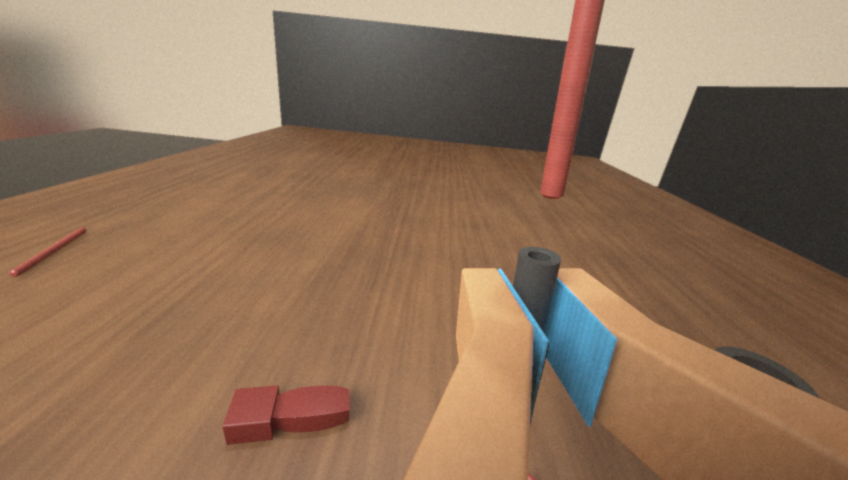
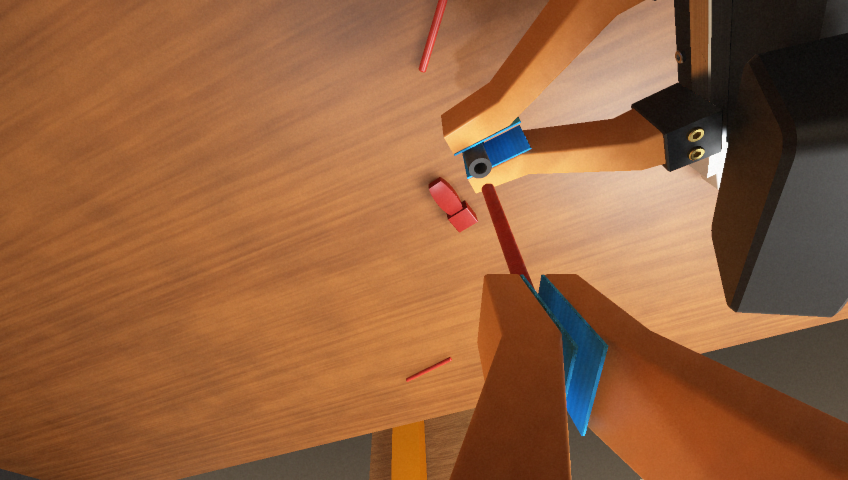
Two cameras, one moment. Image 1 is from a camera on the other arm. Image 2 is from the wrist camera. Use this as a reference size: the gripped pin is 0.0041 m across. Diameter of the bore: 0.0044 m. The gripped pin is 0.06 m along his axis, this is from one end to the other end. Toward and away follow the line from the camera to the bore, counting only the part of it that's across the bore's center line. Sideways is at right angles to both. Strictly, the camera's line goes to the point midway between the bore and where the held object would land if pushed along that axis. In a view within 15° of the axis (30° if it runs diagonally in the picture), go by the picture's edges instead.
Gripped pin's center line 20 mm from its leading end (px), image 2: (502, 227)
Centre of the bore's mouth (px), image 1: (539, 255)
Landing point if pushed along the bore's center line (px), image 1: (539, 255)
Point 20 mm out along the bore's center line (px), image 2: (492, 202)
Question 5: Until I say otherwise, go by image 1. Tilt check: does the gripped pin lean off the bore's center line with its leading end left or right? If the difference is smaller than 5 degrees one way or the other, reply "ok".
ok
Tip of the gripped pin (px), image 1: (551, 196)
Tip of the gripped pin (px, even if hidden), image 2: (487, 187)
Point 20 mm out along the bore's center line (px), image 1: (560, 151)
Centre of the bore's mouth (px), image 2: (480, 168)
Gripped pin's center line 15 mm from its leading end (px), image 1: (568, 108)
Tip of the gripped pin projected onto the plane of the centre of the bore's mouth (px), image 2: (480, 168)
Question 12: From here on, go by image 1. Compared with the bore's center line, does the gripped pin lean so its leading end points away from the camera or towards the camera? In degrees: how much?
0.1 degrees towards
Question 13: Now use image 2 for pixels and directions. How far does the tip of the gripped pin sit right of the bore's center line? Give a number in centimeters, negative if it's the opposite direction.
0.00
